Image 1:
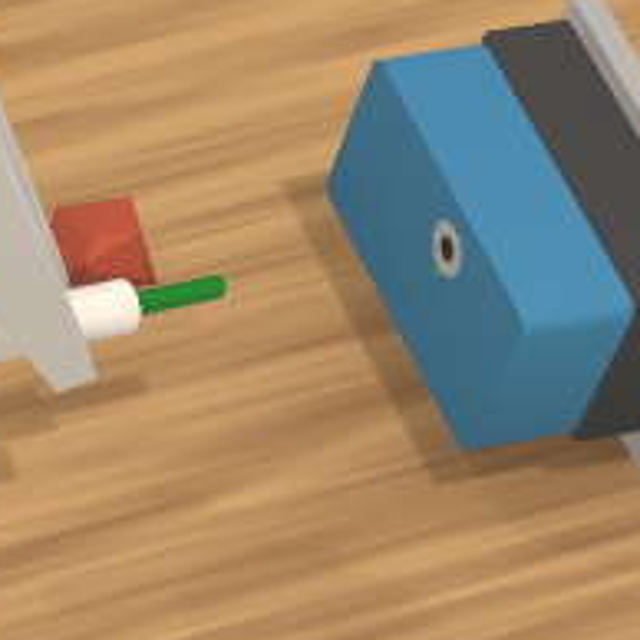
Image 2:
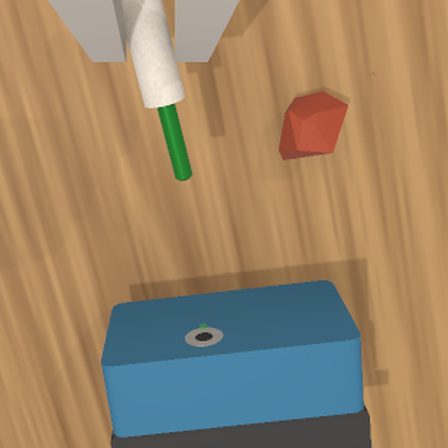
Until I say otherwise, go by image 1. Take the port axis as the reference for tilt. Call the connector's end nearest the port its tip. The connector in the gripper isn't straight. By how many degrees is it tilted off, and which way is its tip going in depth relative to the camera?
8°, tip away from the camera
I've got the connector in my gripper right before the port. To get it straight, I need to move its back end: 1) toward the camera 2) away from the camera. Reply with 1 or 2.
2
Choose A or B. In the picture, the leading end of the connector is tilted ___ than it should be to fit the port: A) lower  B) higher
B
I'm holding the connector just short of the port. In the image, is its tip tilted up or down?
Up
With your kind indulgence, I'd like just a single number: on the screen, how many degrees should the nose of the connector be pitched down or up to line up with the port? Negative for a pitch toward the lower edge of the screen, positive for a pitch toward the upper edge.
-2°
